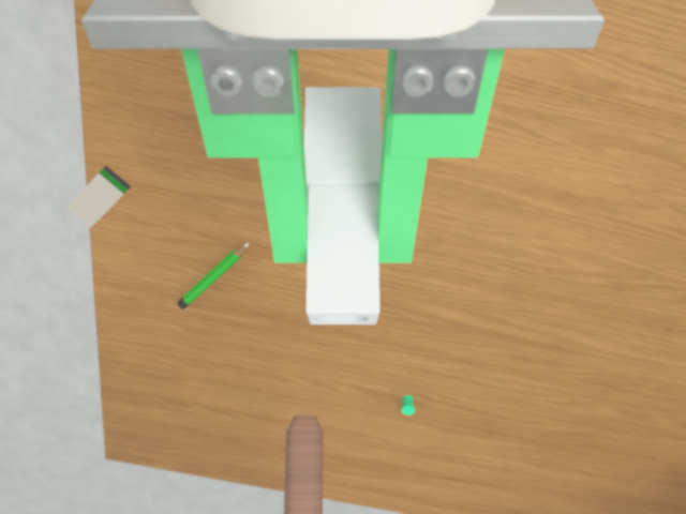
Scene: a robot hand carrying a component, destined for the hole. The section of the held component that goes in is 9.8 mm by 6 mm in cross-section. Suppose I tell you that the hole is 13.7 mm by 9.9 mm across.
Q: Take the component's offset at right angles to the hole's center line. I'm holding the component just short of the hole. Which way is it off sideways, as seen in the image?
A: Left.
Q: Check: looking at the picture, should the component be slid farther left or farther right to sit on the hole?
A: Farther right
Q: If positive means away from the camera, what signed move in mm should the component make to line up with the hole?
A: -8.3 mm
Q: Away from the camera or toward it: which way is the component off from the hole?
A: away
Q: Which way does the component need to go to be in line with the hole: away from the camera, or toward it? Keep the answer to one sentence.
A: It needs to go toward the camera.
